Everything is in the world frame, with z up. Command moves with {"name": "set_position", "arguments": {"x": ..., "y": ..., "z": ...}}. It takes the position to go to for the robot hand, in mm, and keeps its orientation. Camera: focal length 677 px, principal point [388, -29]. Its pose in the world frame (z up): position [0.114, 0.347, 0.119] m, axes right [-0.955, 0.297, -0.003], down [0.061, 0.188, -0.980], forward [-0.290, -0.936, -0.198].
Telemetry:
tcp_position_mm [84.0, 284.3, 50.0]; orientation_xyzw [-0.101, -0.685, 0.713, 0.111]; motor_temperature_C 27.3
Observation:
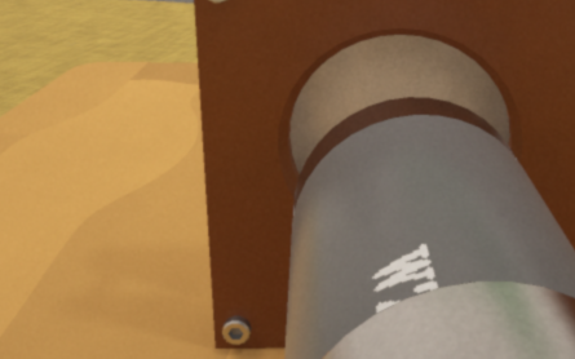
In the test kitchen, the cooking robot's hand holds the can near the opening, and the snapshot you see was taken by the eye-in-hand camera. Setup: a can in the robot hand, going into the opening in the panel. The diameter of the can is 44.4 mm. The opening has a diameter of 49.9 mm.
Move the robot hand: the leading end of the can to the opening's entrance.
{"name": "set_position", "arguments": {"x": 79.9, "y": 266.7, "z": 52.7}}

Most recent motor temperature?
27.3 C
